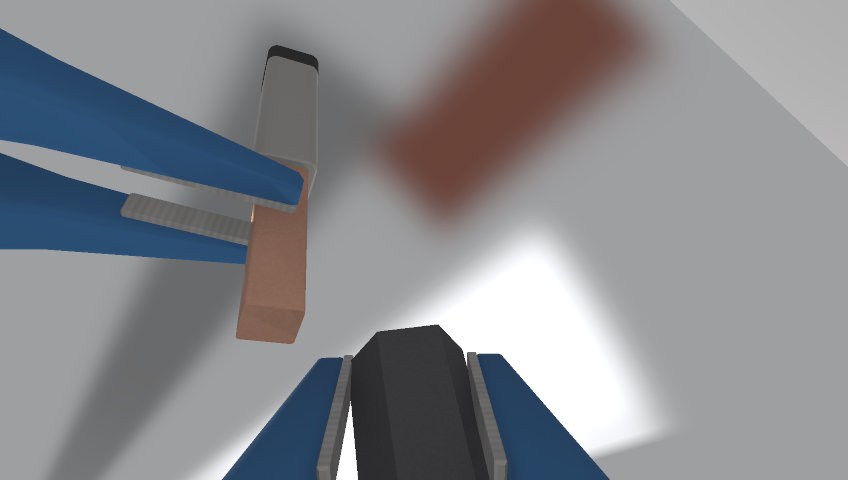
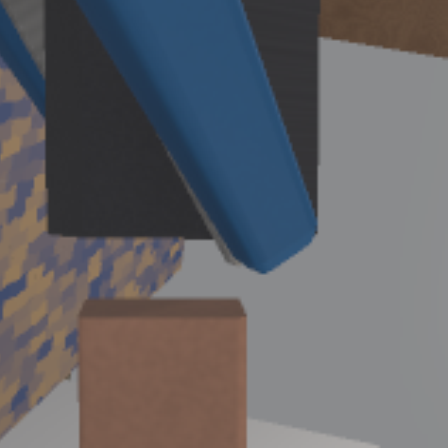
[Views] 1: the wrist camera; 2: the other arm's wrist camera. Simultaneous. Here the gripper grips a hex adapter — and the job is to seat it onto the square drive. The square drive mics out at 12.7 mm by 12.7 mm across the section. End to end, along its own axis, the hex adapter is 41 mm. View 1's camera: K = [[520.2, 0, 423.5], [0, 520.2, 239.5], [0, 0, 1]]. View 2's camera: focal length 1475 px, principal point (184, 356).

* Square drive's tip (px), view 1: (270, 325)
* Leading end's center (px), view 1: (405, 355)
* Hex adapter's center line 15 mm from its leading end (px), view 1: (416, 416)
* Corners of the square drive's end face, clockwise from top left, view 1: (243, 303), (306, 311), (293, 344), (235, 338)
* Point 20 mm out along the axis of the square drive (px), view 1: (263, 412)
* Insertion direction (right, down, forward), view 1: [-0.14, -0.71, 0.69]
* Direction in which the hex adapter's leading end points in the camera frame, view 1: [-0.18, -0.72, 0.67]
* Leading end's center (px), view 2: (179, 235)
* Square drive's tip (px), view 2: (162, 307)
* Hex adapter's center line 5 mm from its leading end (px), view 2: (179, 184)
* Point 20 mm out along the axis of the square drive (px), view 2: (161, 45)
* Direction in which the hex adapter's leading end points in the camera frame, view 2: [0.00, 0.99, 0.11]
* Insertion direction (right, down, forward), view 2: [0.00, 0.99, 0.15]
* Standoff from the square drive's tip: 3.2 mm
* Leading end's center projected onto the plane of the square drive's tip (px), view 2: (179, 268)
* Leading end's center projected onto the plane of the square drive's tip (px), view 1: (404, 344)
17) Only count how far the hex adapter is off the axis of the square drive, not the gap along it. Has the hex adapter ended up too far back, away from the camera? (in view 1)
Yes
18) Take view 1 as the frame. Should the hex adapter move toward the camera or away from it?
toward
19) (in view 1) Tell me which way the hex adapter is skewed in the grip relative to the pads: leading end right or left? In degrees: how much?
Left, 8 degrees
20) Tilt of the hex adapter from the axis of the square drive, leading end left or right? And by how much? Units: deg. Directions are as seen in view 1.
Left, 3 degrees
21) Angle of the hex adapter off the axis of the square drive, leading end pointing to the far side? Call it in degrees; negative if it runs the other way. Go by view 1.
-1
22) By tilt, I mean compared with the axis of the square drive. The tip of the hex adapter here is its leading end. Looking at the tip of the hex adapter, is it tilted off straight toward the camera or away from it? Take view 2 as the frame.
Toward
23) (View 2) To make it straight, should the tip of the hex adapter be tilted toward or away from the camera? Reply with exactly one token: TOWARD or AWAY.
AWAY
